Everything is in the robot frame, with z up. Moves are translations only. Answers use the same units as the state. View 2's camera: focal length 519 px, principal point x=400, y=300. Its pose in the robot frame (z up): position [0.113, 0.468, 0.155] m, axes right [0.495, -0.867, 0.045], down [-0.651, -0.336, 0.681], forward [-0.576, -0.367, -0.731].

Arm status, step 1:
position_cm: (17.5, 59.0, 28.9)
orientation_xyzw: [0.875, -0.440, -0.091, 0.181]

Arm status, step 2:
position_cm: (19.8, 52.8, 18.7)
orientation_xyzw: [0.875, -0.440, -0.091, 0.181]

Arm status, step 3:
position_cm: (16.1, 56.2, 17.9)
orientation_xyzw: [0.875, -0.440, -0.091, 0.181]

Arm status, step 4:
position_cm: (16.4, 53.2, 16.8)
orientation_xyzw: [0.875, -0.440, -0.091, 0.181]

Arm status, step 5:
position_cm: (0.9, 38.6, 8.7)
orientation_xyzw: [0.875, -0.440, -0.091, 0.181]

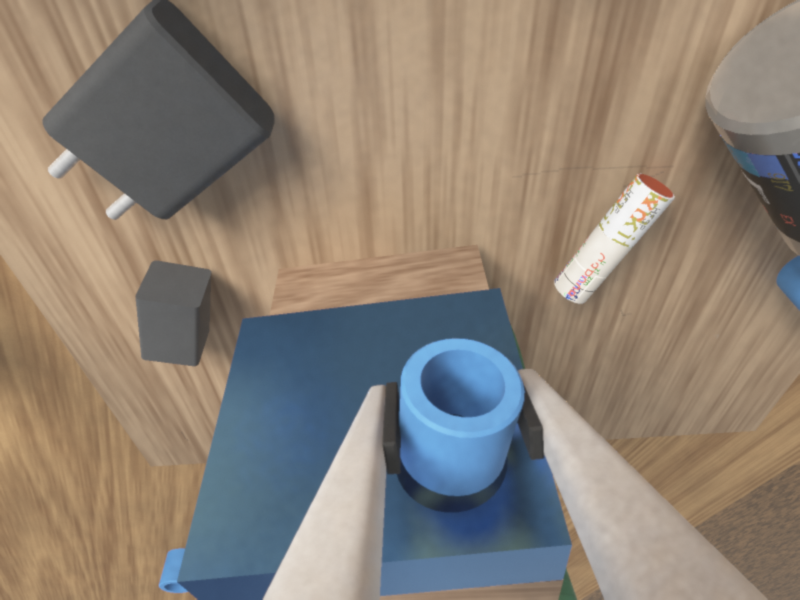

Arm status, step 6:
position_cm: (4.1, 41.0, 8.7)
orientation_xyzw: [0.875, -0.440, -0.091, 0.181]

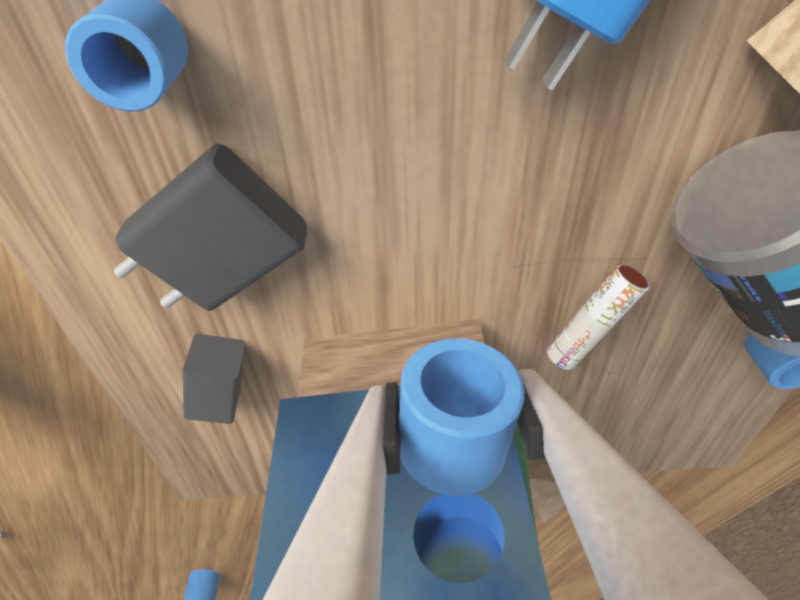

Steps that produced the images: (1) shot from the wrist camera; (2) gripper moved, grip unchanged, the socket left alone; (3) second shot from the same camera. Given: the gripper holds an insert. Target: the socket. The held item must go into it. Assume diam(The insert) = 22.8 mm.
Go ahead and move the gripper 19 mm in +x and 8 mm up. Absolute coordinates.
(6.0, 41.0, 9.5)
